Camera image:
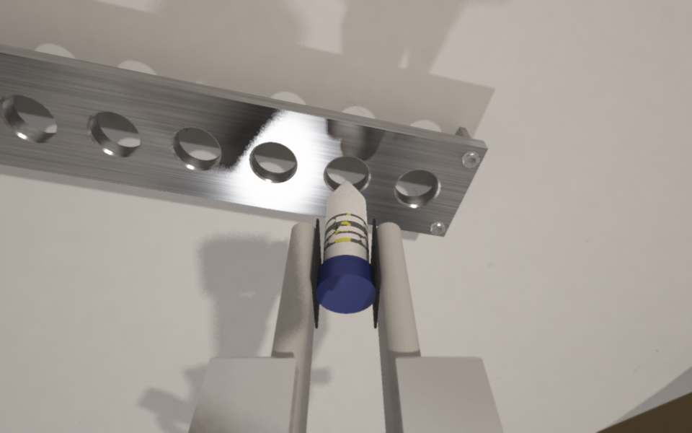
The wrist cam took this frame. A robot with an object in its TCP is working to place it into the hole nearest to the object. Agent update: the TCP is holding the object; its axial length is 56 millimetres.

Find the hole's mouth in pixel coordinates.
(347, 176)

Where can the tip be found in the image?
(346, 184)

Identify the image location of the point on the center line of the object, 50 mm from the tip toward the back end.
(346, 278)

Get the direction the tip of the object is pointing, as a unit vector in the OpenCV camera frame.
[0.00, -0.63, 0.78]

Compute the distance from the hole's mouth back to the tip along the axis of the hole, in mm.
8.1 mm

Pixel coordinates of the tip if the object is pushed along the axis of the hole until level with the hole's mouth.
(346, 173)

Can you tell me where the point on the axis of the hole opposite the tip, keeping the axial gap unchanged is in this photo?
(347, 187)

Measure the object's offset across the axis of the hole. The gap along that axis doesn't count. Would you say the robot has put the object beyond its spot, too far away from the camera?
No

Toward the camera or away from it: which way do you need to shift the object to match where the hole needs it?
Away

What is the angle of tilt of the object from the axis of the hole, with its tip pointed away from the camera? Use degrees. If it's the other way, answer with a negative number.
0
